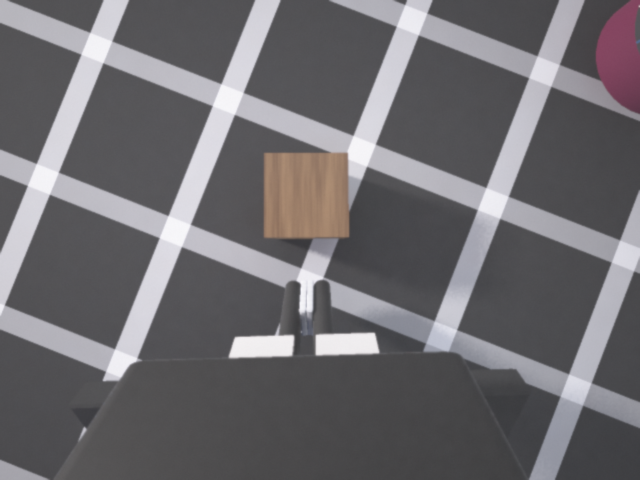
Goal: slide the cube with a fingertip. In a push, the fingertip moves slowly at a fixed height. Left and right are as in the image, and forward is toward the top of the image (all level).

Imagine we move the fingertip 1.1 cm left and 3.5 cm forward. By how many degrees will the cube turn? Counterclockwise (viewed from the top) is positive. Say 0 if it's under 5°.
-28

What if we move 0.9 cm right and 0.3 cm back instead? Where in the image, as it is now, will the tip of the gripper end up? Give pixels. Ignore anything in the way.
(333, 298)
